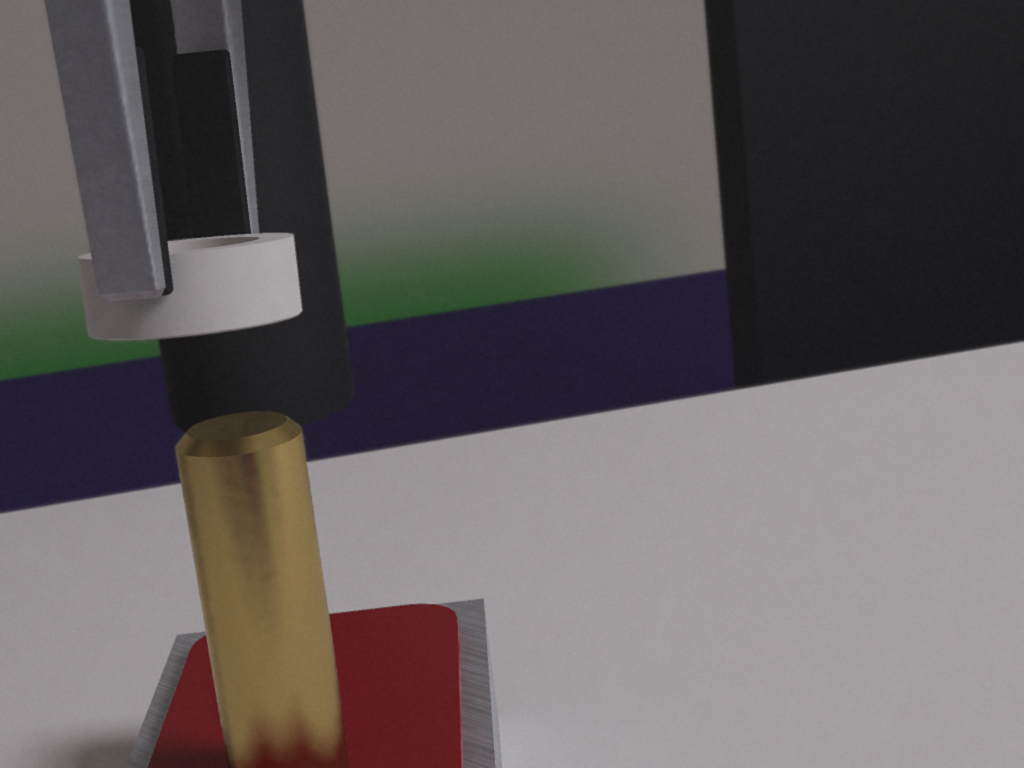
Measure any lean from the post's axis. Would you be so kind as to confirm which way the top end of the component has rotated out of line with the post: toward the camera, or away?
Away

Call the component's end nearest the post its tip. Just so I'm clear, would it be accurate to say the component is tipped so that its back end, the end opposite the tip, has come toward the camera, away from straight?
No

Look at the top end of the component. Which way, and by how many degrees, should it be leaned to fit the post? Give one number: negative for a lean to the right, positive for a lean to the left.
+2°

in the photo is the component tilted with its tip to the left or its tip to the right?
left

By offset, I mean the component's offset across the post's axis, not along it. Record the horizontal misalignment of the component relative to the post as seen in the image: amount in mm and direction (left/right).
3.6 mm left
